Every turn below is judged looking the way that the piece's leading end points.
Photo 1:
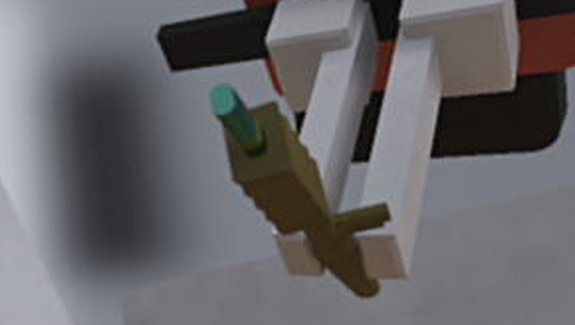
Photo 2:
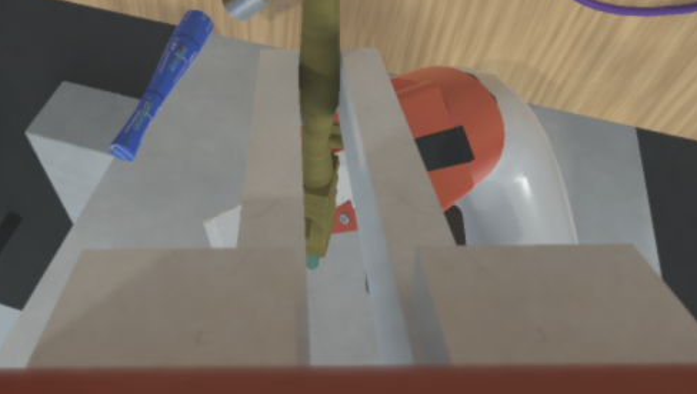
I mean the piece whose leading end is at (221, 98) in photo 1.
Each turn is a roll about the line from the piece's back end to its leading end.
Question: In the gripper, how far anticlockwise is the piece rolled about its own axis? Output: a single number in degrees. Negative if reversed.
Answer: -16
